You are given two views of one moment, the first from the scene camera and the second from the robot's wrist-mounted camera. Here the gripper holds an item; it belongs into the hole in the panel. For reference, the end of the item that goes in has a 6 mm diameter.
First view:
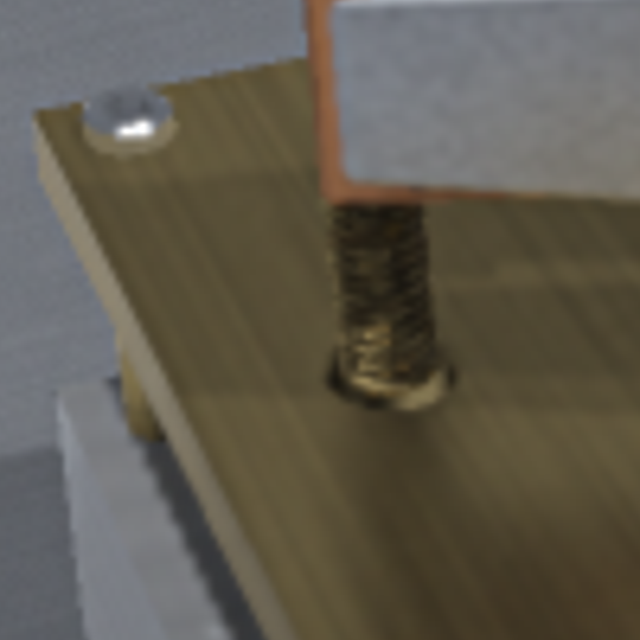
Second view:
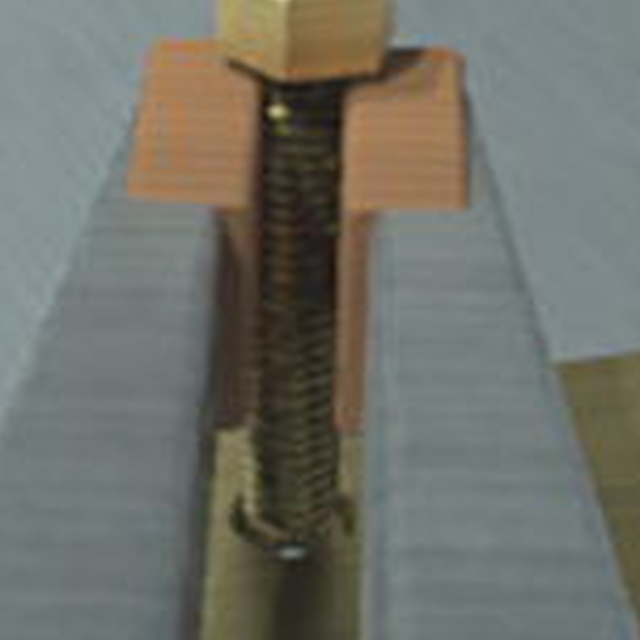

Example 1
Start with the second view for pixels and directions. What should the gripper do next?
It's lined up and straight, so slide it straight in.
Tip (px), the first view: (388, 368)
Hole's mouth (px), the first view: (390, 369)
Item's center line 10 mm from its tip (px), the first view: (375, 222)
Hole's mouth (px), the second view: (292, 515)
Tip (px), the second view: (291, 512)
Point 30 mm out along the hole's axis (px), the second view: (307, 85)
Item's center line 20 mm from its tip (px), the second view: (300, 233)
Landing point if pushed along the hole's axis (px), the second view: (291, 514)
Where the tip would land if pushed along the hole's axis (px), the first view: (388, 370)
